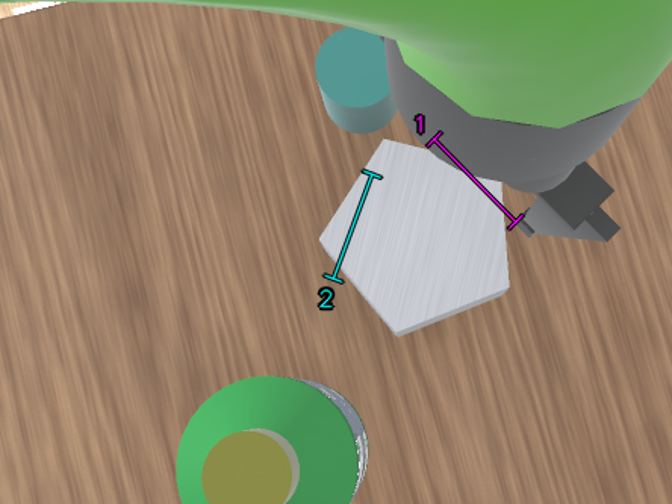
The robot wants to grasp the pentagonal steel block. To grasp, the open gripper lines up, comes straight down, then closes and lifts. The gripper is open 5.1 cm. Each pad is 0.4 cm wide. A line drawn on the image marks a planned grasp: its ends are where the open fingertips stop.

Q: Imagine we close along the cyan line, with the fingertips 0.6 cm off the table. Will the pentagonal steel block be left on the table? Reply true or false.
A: true
